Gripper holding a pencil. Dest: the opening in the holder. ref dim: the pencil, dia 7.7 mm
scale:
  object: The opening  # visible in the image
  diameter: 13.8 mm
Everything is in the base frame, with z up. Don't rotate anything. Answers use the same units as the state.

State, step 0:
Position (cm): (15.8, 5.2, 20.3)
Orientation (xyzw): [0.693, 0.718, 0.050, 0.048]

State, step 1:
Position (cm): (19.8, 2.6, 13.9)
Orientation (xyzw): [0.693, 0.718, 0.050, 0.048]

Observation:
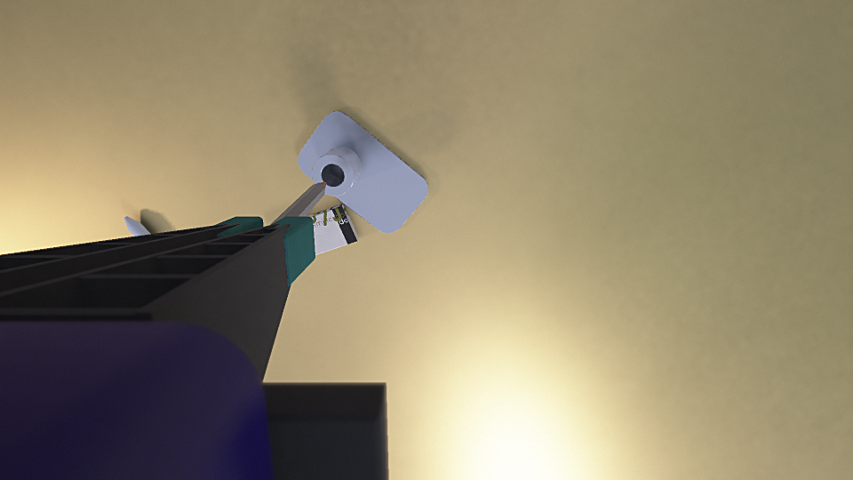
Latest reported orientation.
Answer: [0.693, 0.718, 0.050, 0.048]

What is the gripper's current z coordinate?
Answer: 13.9 cm

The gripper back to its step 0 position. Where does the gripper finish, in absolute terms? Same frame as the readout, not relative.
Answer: (15.8, 5.2, 20.3)
